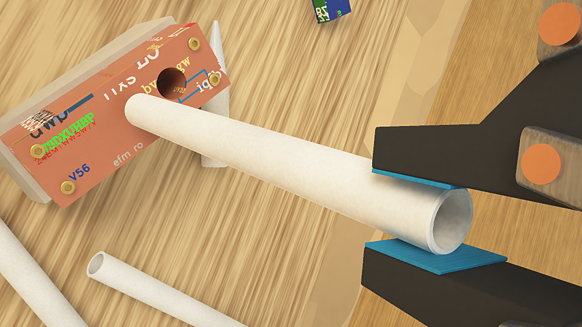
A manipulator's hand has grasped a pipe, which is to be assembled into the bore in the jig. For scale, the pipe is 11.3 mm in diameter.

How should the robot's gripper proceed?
Tilt the pipe's tail end 2° toward the top of the picture, pivoting on its leading end. Move the pipe 1.09 cm toward the top of the picture and 1.28 cm away from the viewer. Then guide it straight in.
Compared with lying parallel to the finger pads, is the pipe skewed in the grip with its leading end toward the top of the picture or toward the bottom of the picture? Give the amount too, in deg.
4° up
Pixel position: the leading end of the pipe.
(141, 110)
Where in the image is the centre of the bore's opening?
(171, 83)
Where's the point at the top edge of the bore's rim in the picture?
(174, 67)
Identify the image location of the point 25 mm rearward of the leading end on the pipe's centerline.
(173, 121)
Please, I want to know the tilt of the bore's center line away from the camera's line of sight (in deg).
24
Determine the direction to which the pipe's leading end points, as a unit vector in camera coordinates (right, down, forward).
[-0.60, -0.21, 0.77]
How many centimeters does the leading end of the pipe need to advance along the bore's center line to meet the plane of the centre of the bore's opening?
0.82 cm
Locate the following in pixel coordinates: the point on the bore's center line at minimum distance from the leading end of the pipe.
(181, 84)
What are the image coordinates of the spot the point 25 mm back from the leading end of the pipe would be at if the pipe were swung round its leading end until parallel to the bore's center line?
(172, 117)
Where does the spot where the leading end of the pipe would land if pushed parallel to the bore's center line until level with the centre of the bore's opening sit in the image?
(132, 107)
